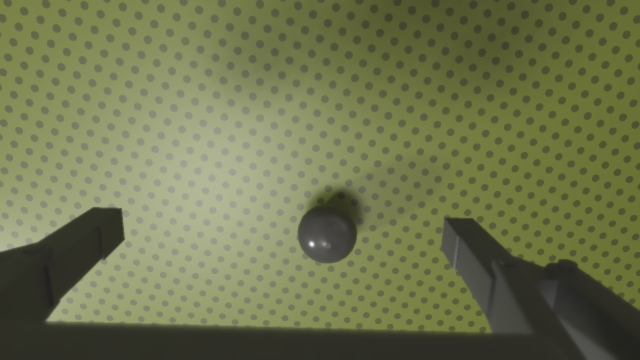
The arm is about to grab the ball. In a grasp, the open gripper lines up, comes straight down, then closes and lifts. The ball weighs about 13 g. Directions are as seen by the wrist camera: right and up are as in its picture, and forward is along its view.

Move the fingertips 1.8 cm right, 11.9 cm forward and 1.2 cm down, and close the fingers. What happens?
It's held firmly, and lifts cleanly.
